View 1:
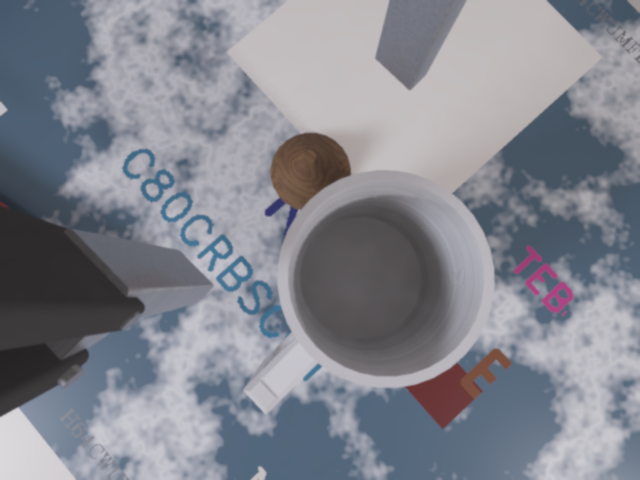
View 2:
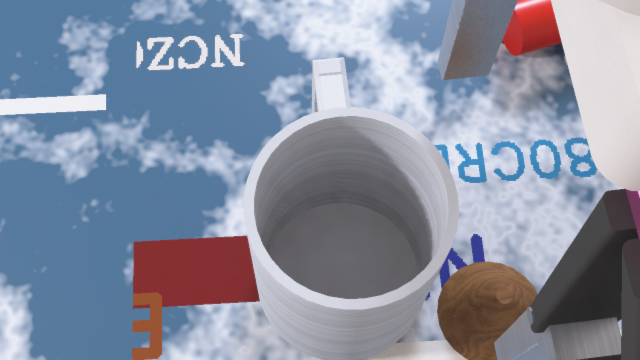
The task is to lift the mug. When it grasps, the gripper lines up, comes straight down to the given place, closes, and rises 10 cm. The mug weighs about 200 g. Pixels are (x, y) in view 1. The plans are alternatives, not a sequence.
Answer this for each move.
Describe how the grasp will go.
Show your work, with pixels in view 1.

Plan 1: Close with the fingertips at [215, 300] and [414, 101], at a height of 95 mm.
Way in: clear.
Between the pads: nothing. They close 3 mm short of it.
Answer: The fingers miss it, and close on air.

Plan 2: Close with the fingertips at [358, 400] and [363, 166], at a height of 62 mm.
Way in: clear.
The fingers overlap it by 29 mm from their tips.
Width at the pads: 72 mm
Once gripped, the pads press on it head-on.
Weight: about 200 g
Center of mass: [358, 286], 4 mm horizontally from the middle of where it's gripped
The pads can hold that.
Answer: It's held firmly, and lifts cleanly.

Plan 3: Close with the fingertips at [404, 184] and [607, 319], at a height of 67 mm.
Way in: a finger hits the mug at [408, 184].
Answer: A finger hits the mug on the way in.

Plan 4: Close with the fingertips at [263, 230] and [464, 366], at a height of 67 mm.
Way in: clear.
The fingers overlap it by 25 mm from their tips.
Width at the pads: 71 mm
Once gripped, the pads press on it about 10° from head-on.
Weight: about 200 g
Center of mass: [358, 286], 4 mm horizontally from the middle of where it's gripped
The pads can hold that.
Answer: It's held firmly, and lifts cleanly.

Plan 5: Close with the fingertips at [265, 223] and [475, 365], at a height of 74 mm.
Way in: clear.
The fingers overlap it by 17 mm from their tips.
Width at the pads: 71 mm
Once gripped, the pads press on it about 5° from head-on.
Weight: about 200 g
Center of mass: [358, 286], 2 mm horizontally from the middle of where it's gripped
The pads can hold that.
Answer: It's held firmly, and lifts cleanly.

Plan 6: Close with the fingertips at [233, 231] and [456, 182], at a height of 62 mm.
Way in: clear.
The fingers overlap it by 30 mm from their tips.
They meet a corner or a slope.
That's too steep for friction to hold.
Answer: It slips out as the fingers close.
